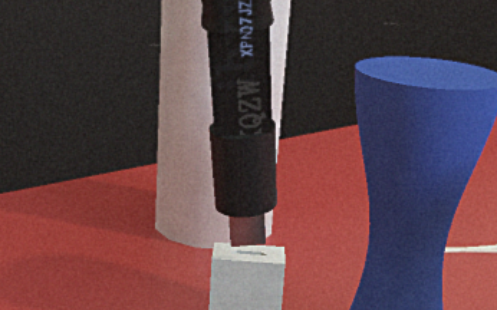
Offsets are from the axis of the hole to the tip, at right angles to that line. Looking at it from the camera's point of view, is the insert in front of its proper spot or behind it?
front
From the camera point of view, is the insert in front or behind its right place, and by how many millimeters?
In front, 3 mm
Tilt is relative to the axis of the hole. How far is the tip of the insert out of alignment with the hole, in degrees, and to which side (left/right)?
5 degrees, right
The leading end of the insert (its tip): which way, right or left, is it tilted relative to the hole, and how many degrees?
Right, 5°
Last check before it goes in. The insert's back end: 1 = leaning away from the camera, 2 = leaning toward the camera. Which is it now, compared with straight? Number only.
2
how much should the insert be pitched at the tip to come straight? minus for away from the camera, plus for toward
+22°
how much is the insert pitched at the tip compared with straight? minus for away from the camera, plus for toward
-22°
